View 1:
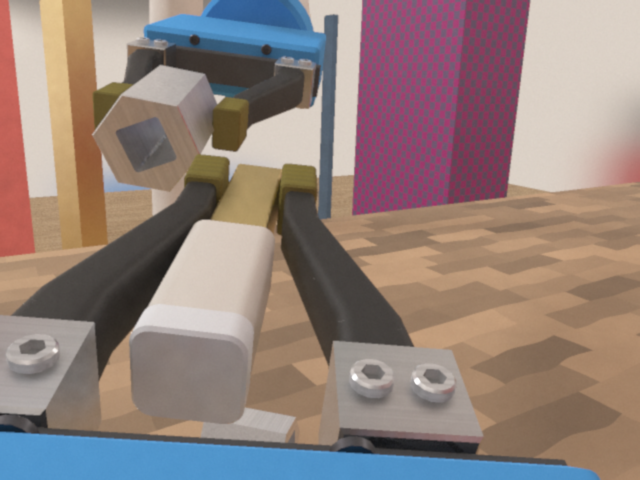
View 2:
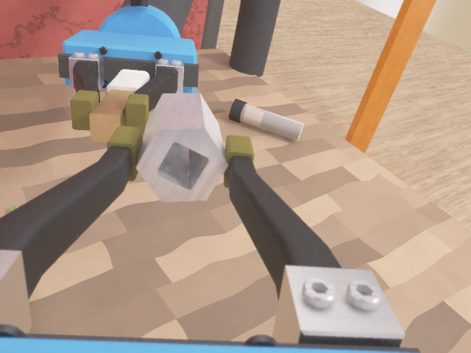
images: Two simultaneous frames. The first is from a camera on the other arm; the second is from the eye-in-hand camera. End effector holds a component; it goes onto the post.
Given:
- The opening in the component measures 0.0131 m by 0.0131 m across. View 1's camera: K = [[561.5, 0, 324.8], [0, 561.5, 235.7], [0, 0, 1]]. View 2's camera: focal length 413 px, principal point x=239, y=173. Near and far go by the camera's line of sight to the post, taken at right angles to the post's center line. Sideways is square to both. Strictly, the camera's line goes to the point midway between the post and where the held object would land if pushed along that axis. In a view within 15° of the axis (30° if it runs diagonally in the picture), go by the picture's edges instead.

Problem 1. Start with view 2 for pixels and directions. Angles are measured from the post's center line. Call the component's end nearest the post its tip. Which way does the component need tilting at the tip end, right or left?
Right
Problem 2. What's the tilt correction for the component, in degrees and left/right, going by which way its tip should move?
3° right
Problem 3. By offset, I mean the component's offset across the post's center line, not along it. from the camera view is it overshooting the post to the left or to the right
to the right
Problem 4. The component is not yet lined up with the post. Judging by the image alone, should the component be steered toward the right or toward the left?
Toward the left
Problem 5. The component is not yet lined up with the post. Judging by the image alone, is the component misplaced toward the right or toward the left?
Toward the right
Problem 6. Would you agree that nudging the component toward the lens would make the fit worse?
Yes
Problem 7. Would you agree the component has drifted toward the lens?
Yes
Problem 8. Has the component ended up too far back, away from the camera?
No
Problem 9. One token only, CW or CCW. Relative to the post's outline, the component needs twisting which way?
CCW
